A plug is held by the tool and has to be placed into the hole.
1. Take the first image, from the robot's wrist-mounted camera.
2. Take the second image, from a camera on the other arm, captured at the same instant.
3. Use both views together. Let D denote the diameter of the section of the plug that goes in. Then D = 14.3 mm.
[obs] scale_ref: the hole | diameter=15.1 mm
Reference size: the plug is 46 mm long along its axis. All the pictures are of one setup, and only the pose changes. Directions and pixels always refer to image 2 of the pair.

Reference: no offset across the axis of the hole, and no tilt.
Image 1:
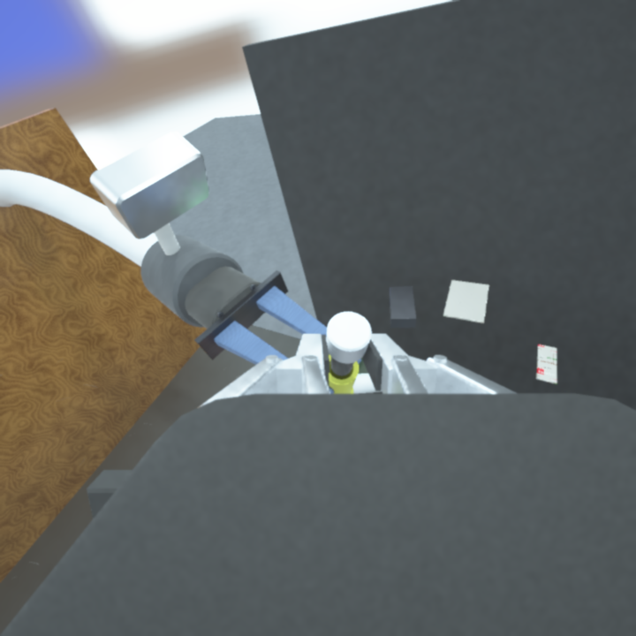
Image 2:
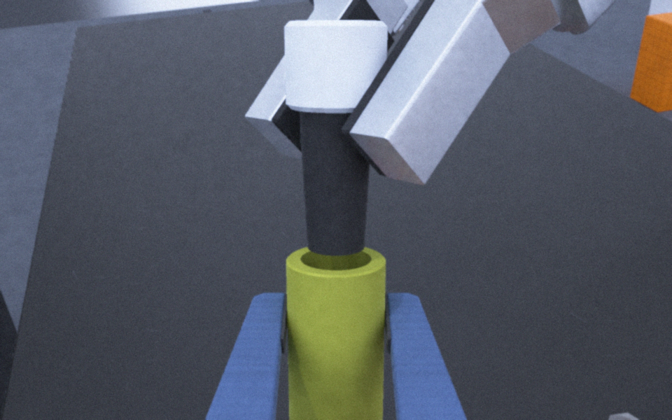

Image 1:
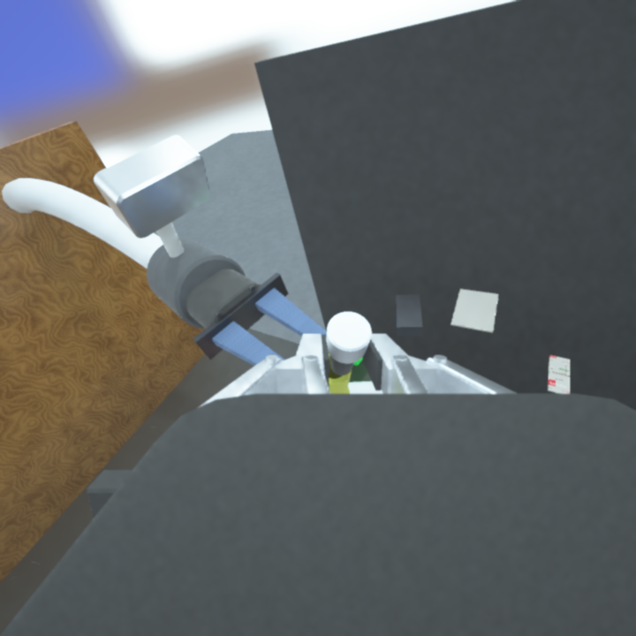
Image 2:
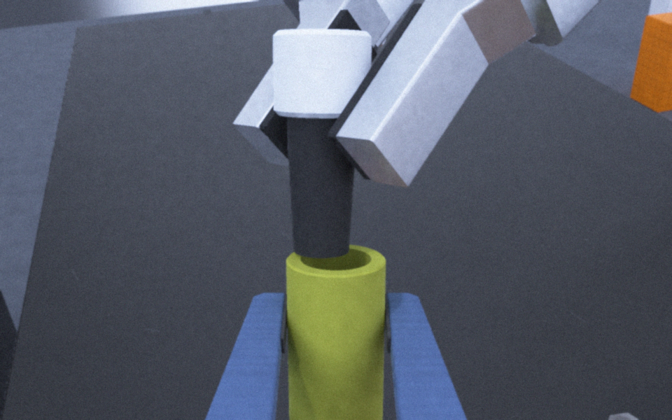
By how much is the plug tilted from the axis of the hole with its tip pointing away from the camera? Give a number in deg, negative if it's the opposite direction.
-2

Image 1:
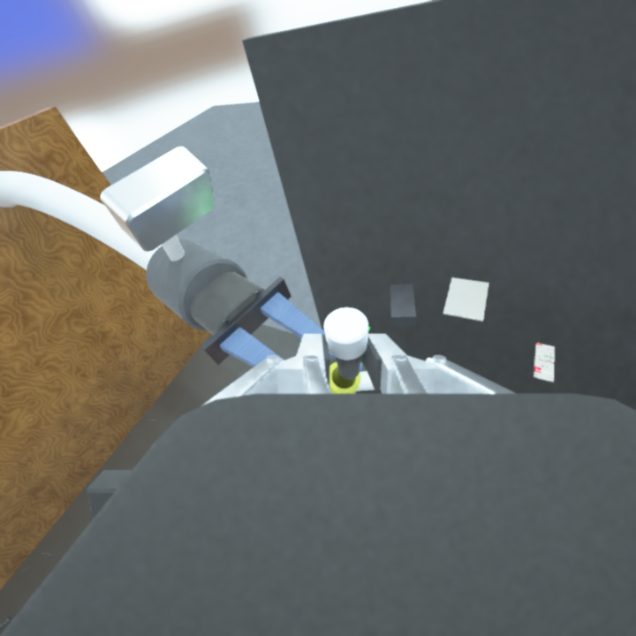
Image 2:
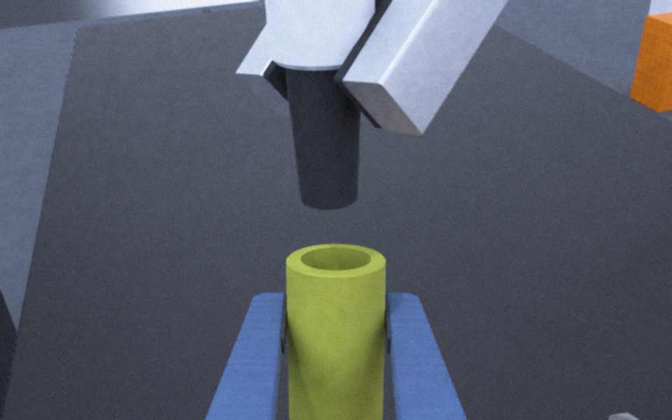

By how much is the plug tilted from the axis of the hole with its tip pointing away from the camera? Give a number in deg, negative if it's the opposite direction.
12
